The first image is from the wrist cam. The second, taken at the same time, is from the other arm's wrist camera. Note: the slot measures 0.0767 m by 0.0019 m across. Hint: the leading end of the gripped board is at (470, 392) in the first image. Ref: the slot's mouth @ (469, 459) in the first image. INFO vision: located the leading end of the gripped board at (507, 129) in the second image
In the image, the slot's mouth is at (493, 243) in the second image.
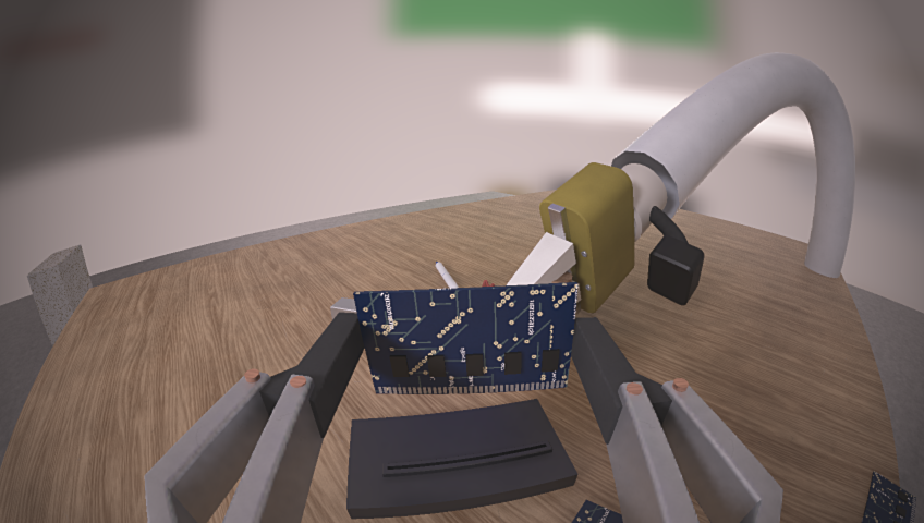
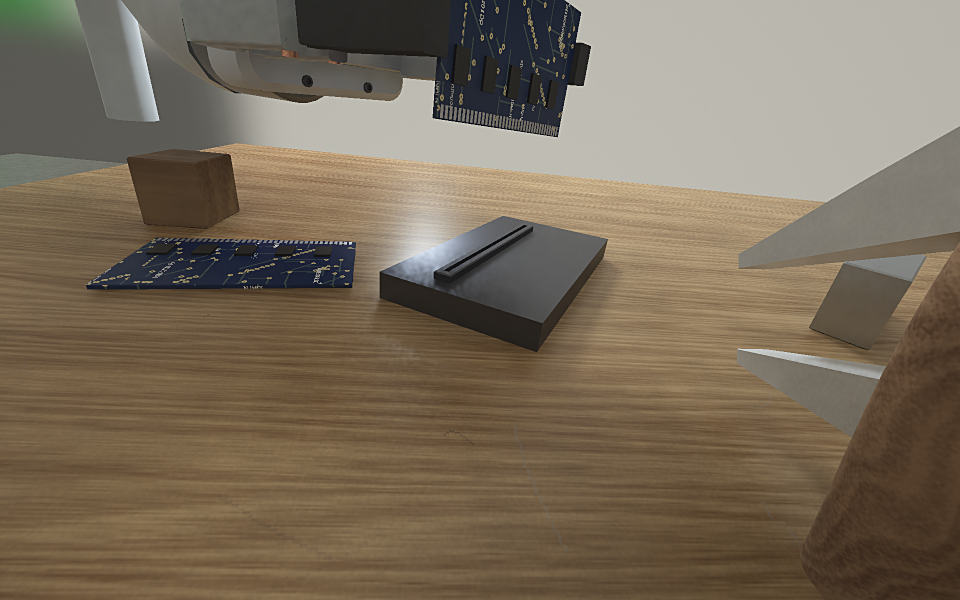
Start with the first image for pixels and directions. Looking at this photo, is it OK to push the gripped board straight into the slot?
Not yet. Swing the gripped board's back end 3° right, pivoting on its bottom. Turn it 12° counterclockwise, as seen from its back end. Then push it straight in.
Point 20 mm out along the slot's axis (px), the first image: (469, 431)
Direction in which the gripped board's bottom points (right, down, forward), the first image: [0.06, 0.93, 0.36]
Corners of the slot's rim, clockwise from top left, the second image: (445, 269), (523, 225), (526, 226), (450, 270)
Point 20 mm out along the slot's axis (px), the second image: (499, 194)
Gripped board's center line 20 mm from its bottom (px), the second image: (516, 67)
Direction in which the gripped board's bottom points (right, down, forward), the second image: [-0.13, 0.91, 0.39]
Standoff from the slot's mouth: 0.0434 m
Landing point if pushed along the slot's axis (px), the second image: (493, 243)
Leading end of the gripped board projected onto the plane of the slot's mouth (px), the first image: (469, 459)
